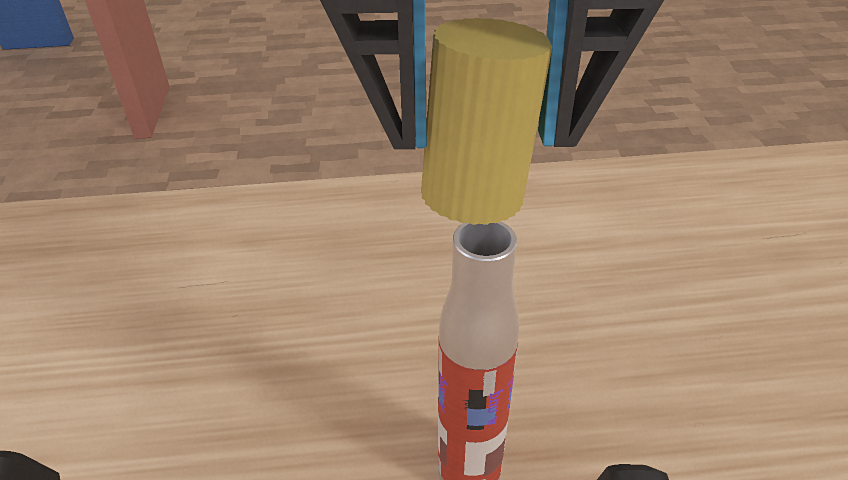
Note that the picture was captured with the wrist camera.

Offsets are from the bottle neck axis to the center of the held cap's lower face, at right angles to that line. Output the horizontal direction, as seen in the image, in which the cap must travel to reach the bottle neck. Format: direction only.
right
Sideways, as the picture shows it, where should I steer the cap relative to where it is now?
Further right
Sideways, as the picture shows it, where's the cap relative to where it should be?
Too far left
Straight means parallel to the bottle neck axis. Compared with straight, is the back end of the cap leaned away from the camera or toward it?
Away from the camera
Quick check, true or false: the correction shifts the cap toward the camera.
False
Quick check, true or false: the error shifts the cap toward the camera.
True
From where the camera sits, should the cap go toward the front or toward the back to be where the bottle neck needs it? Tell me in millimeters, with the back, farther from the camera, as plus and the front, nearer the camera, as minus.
+8 mm
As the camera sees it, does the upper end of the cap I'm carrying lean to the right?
Yes
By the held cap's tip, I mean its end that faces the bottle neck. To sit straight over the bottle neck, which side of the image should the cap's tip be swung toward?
Right
